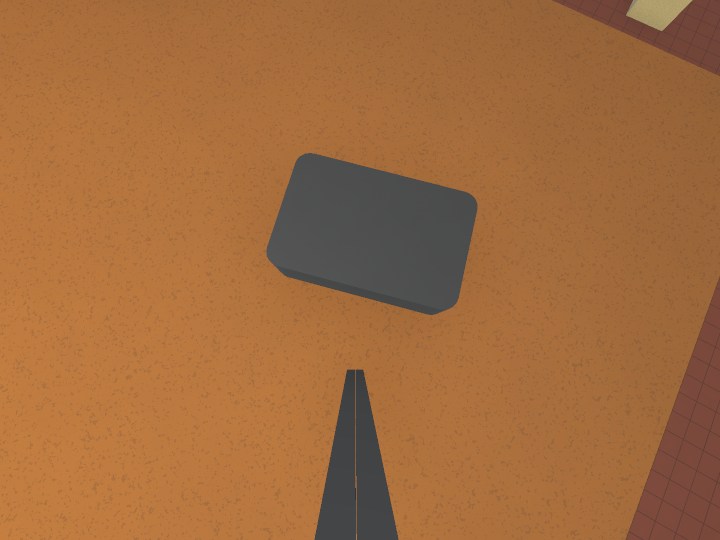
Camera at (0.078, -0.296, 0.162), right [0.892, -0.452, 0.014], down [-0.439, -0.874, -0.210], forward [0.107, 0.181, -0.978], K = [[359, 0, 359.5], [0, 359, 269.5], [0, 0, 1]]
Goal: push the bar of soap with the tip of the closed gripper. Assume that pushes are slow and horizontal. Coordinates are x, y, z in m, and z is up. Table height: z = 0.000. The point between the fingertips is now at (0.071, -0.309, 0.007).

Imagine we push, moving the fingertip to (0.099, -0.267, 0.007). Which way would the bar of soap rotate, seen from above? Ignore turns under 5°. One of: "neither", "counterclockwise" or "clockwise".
neither

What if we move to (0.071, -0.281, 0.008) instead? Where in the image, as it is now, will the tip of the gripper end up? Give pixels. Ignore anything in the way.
(326, 321)

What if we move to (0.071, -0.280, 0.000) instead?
(326, 319)

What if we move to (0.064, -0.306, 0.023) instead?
(334, 386)
